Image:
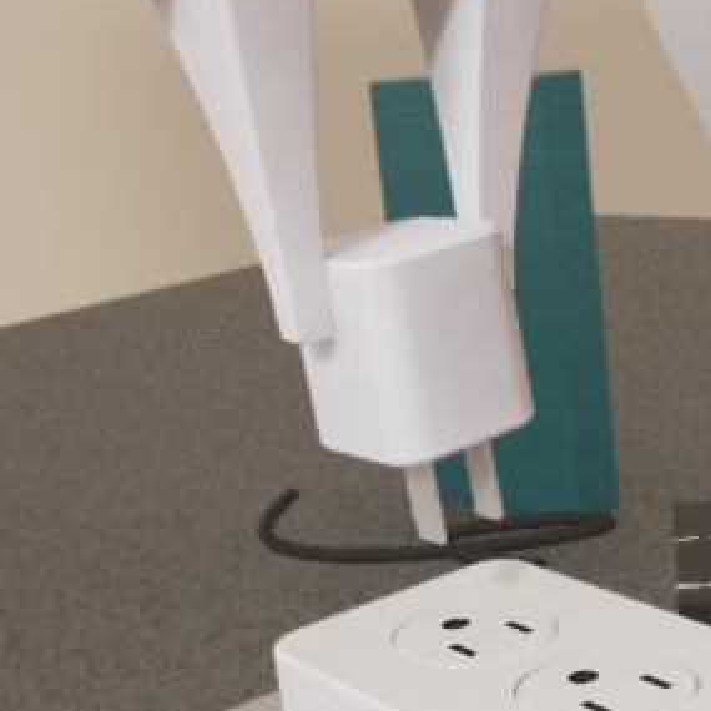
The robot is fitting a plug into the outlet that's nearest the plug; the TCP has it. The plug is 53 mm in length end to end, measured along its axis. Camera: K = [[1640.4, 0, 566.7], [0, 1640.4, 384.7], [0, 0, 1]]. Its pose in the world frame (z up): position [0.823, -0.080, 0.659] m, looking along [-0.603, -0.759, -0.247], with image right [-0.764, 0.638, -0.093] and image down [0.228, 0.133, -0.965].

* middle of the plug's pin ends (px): [445, 524]
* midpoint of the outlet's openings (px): [474, 631]
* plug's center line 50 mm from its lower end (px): [393, 255]
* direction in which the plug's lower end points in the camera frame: [0.16, 0.95, 0.27]
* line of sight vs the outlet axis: 67.6°
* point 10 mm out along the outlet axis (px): [468, 579]
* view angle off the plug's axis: 70.6°
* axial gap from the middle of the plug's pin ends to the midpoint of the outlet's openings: 19 mm
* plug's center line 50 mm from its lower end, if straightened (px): [413, 251]
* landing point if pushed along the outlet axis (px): [457, 623]

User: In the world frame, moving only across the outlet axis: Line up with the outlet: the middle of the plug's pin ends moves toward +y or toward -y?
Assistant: +y

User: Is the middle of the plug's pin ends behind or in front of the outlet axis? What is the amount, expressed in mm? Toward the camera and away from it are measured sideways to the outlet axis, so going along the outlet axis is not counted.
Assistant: behind, 5 mm

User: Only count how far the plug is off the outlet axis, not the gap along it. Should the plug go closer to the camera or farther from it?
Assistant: Closer

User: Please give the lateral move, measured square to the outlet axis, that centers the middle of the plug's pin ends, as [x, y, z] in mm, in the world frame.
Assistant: [0.4, 5.8, 0.0]

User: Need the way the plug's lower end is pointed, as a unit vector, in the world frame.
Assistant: [-0.07, 0.03, -1.00]

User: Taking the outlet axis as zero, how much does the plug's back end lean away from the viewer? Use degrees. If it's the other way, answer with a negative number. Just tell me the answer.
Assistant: -0.9

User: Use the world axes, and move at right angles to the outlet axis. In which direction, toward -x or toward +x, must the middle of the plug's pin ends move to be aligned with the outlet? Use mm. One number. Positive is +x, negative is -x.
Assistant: 0

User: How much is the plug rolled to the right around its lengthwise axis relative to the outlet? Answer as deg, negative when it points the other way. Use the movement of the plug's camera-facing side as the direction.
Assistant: -0.1

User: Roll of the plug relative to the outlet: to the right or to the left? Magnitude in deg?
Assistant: left, 0.1°
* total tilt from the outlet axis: 4.1°
